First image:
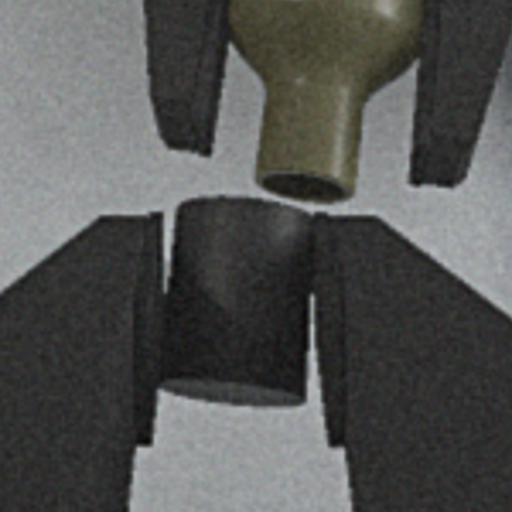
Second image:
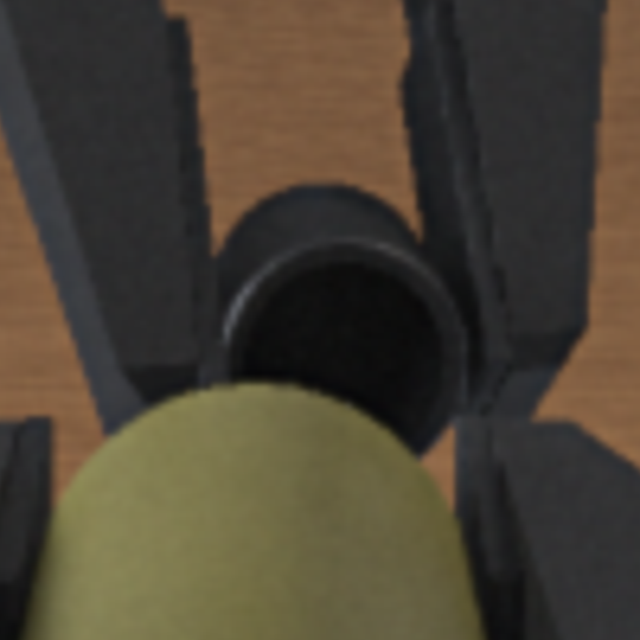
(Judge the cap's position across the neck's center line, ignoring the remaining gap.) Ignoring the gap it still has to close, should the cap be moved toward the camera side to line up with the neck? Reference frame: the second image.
No
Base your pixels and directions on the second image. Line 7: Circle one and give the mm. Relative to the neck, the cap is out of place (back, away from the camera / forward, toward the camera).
Forward, toward the camera, 5.3 mm
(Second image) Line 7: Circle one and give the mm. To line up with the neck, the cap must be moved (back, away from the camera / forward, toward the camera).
Back, away from the camera, 5.3 mm
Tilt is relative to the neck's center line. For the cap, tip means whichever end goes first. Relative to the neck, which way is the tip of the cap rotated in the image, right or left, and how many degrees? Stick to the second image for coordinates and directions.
Right, 3 degrees
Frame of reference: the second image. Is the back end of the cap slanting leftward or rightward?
It slants leftward.
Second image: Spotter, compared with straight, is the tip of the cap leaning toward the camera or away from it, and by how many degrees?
Toward the camera, 2°
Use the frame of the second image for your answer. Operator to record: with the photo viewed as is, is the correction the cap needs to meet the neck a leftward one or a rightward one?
Leftward
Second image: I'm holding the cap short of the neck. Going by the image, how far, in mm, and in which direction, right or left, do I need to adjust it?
5.8 mm, left
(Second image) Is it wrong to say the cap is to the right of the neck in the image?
No
